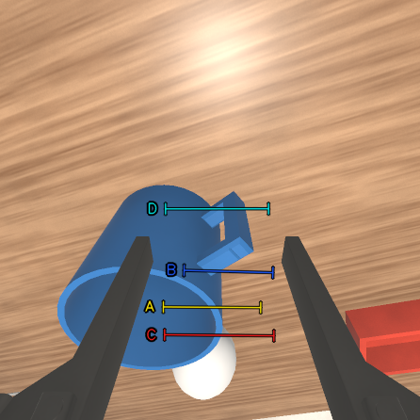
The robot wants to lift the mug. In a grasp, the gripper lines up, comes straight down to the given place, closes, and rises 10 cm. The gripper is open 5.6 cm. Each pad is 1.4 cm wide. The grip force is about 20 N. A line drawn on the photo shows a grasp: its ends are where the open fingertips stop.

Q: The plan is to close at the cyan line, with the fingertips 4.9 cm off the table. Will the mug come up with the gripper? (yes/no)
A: no
